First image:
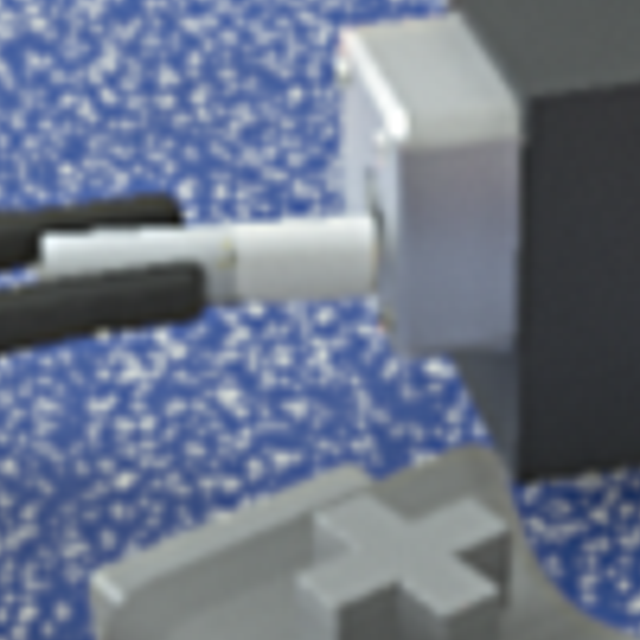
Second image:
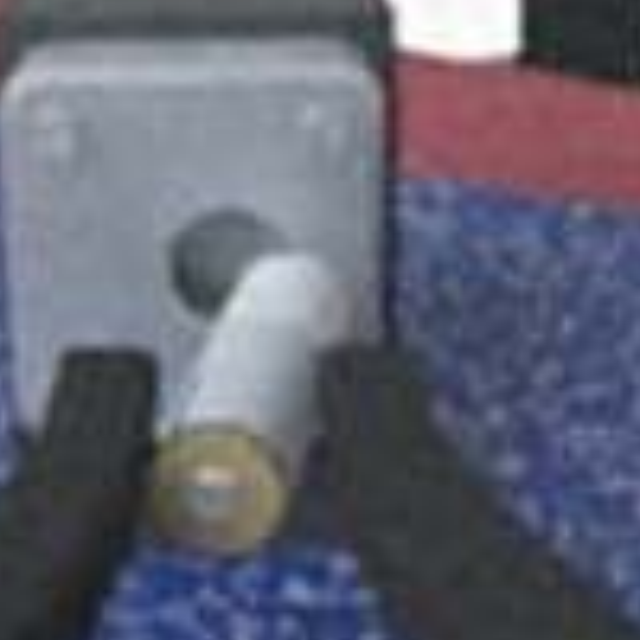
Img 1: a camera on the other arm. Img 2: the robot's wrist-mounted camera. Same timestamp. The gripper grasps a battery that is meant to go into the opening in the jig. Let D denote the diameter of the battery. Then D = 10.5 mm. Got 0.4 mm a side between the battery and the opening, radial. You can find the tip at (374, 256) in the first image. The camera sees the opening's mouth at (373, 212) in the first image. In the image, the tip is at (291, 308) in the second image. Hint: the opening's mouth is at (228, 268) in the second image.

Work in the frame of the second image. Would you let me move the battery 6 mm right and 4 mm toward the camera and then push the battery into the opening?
No. That move goes the wrong way. Swing the battery's tail end 8.9° right, pivoting on its tip. Move the battery 6 mm left and 4 mm toward the camera. Then slide it straight in.
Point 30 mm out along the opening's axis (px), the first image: (152, 243)
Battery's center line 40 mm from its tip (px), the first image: (74, 276)
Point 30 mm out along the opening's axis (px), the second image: (229, 377)
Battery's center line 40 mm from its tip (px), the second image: (223, 471)
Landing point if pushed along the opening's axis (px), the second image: (291, 304)
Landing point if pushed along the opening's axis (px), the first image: (383, 255)
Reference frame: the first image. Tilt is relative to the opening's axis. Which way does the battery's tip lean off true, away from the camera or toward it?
Toward
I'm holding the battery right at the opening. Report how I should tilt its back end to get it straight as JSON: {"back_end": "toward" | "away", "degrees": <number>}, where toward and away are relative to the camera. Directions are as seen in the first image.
{"back_end": "toward", "degrees": 7.8}
